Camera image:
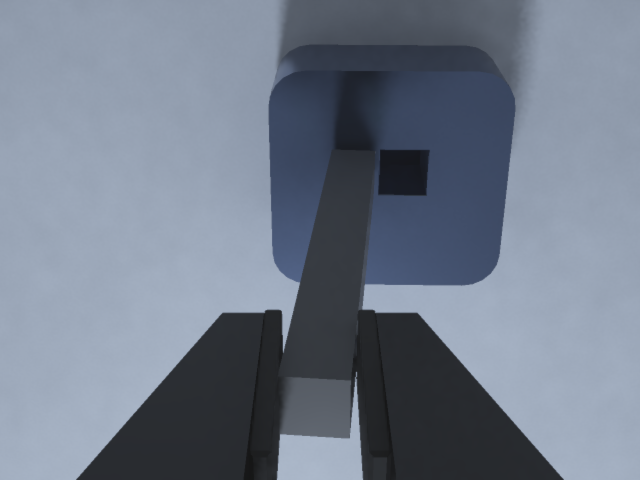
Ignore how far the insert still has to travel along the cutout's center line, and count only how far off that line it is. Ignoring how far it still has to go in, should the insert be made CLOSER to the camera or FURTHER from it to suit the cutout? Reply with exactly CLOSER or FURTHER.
FURTHER
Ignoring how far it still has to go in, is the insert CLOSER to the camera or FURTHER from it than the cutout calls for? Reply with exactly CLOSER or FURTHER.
CLOSER
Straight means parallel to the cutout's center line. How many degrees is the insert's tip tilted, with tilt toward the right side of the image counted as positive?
4.0°
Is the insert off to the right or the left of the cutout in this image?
The left
